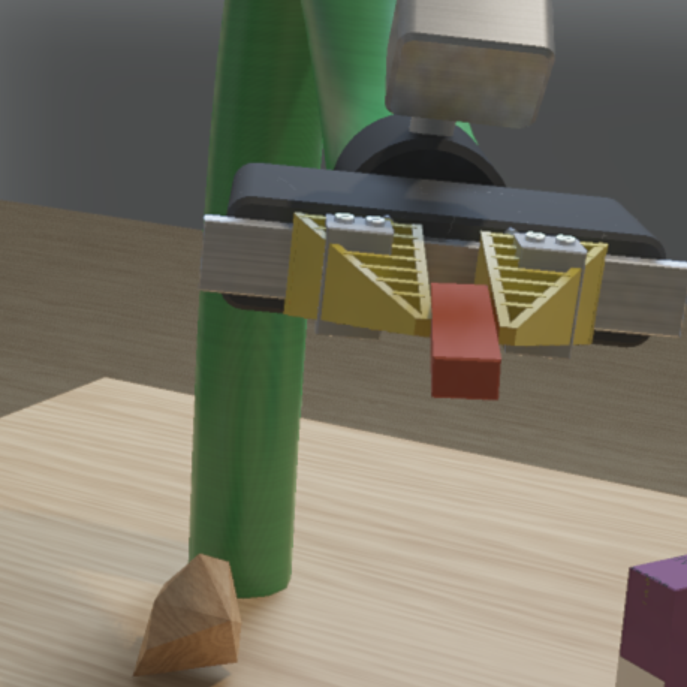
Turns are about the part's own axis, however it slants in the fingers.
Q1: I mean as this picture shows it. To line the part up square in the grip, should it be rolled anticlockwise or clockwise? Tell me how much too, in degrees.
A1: clockwise, 4.3°
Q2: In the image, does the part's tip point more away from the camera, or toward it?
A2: toward
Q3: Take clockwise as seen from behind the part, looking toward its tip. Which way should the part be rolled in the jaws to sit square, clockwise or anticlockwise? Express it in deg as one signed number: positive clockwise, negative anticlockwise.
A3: -4.3
